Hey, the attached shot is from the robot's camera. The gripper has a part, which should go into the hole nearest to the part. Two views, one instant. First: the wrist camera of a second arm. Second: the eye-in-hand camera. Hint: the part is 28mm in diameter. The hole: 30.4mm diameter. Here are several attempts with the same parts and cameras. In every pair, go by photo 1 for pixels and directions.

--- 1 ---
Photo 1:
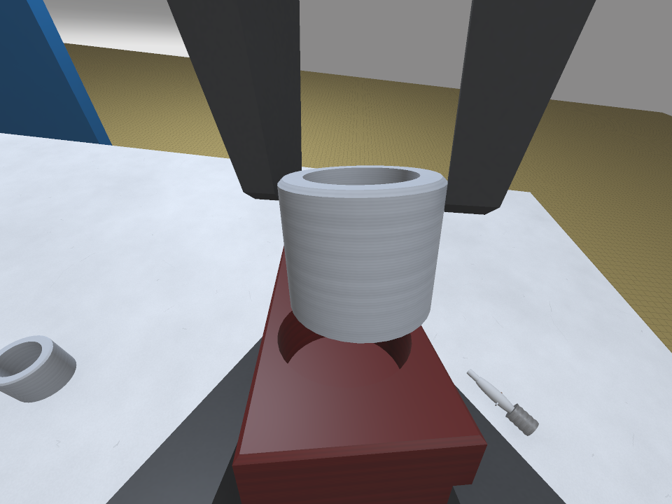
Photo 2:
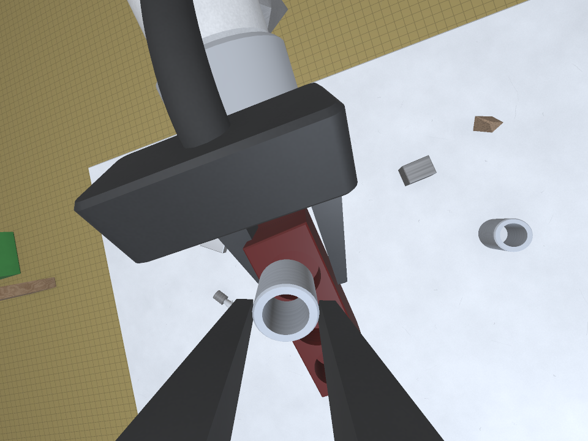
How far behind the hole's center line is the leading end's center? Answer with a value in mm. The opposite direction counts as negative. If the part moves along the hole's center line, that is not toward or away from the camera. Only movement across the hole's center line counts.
-2
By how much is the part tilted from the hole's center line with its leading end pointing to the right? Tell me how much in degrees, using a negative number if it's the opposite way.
2
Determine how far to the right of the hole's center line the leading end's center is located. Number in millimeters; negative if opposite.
3
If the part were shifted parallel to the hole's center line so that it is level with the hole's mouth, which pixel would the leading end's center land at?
(356, 338)
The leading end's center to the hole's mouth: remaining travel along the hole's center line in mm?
12 mm

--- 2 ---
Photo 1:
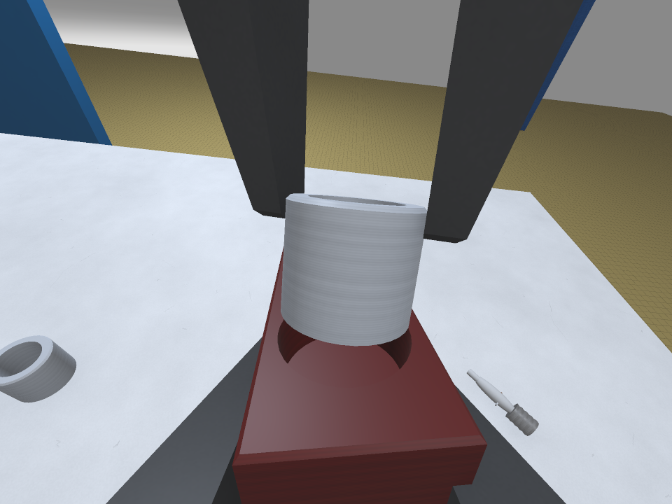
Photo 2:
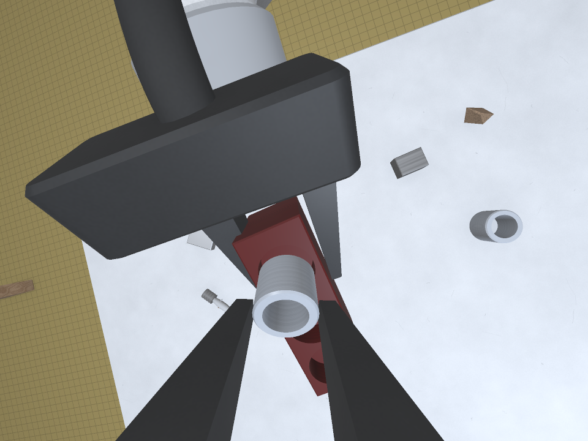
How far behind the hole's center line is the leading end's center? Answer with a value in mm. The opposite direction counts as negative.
0
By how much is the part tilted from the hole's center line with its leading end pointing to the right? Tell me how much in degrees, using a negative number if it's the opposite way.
-4
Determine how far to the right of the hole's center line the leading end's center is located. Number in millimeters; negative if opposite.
0
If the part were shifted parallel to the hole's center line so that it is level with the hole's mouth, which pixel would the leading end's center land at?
(344, 330)
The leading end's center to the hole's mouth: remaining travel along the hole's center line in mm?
6 mm

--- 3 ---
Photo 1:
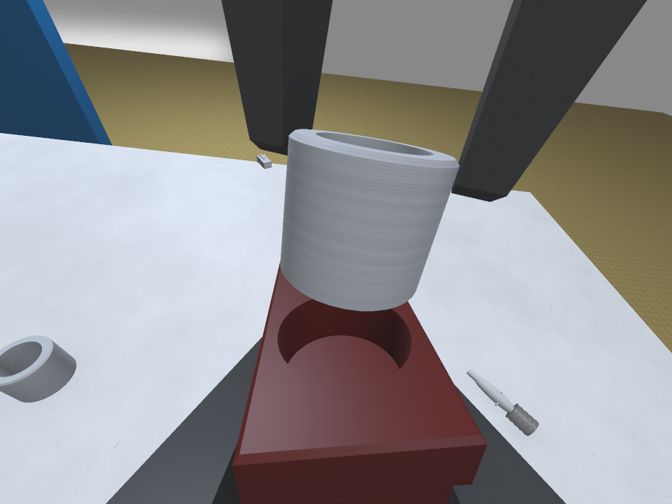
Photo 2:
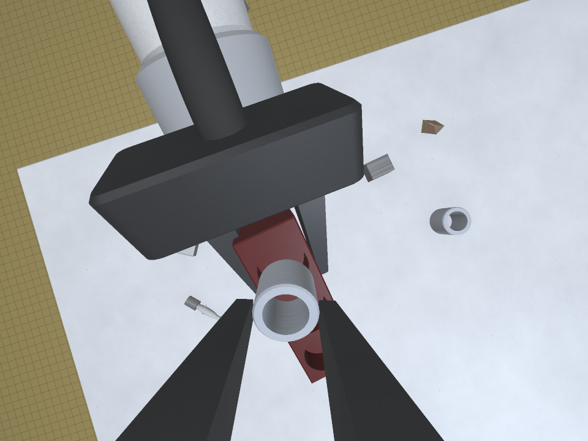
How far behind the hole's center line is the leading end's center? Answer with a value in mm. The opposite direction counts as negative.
0
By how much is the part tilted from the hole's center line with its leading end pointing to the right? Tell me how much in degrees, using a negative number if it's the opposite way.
-8
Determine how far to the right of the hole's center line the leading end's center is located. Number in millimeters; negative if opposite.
1
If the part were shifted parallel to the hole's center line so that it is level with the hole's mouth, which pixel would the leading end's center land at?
(346, 330)
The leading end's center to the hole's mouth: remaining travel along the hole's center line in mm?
17 mm

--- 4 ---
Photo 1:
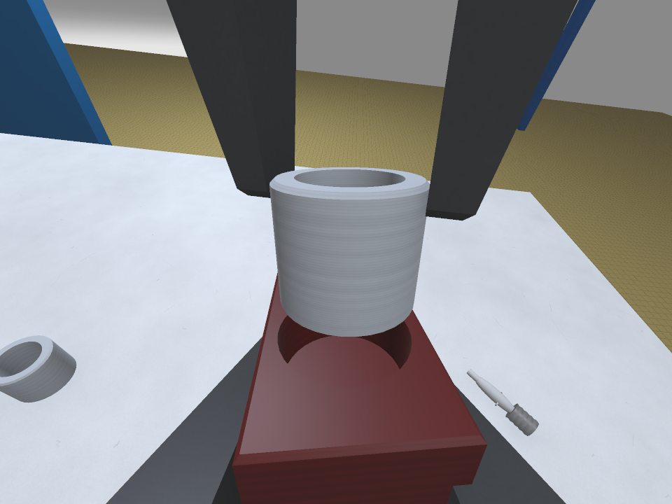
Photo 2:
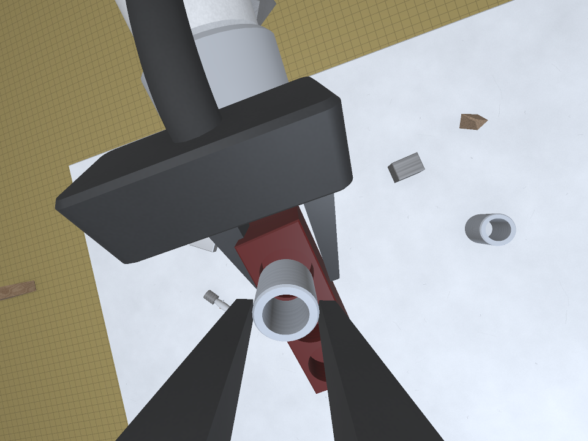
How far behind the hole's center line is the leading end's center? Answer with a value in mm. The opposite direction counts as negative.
0
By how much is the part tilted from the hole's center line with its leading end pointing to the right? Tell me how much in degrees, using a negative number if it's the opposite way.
0
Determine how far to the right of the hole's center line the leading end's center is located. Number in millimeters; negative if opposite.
0
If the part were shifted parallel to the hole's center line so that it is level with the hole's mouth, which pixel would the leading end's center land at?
(345, 331)
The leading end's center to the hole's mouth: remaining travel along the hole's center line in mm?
11 mm
